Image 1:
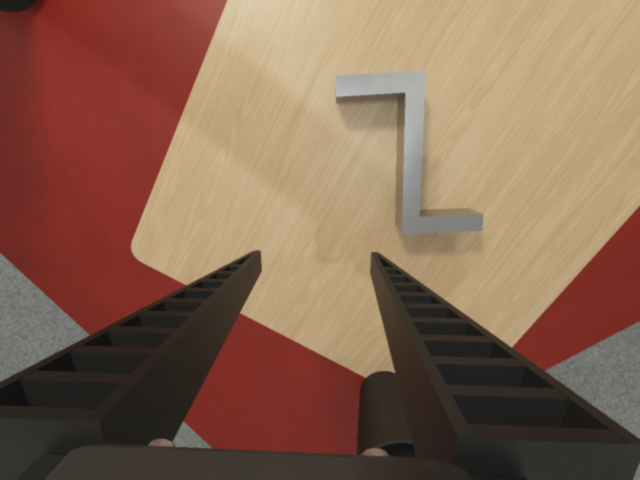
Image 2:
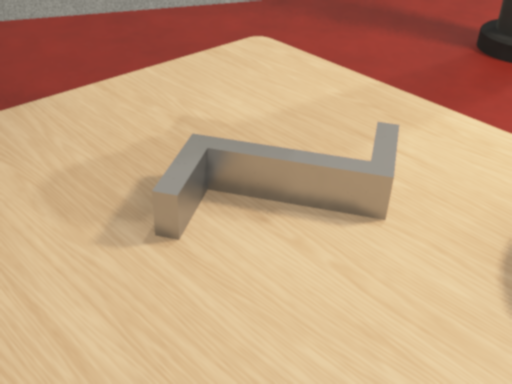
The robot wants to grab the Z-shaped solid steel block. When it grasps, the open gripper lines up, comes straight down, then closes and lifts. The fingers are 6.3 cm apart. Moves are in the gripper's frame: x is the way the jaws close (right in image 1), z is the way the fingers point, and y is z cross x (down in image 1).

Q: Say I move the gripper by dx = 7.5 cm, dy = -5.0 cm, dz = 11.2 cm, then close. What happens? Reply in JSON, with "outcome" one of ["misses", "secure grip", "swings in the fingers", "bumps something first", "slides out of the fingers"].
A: {"outcome": "secure grip"}
